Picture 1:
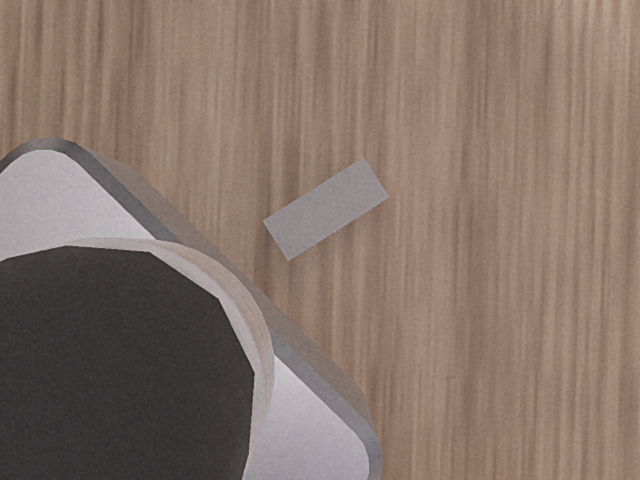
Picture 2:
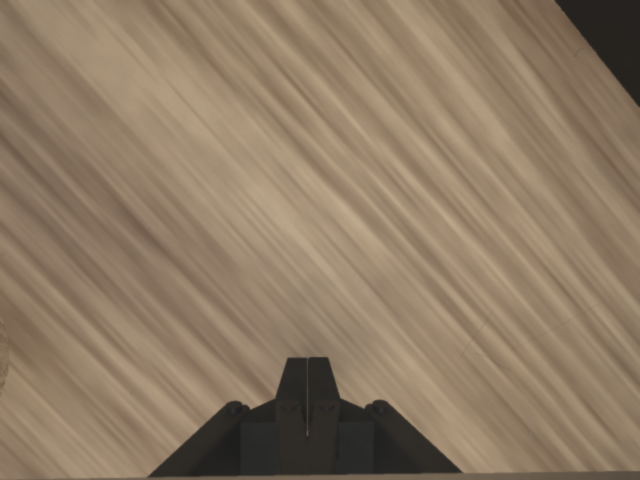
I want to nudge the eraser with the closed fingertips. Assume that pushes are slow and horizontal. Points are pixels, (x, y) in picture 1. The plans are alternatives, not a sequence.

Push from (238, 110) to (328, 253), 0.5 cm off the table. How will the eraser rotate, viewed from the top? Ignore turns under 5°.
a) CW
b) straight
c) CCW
c

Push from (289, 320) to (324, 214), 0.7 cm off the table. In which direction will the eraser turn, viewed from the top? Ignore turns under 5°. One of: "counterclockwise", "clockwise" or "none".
clockwise

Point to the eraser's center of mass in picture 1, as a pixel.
(325, 209)

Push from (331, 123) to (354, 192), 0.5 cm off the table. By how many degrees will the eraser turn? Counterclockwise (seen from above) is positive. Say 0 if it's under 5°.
-35

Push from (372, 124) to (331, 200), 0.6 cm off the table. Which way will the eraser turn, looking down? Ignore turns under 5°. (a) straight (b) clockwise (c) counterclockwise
b

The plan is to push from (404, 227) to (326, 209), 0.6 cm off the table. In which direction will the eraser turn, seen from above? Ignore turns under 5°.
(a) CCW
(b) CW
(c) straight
a
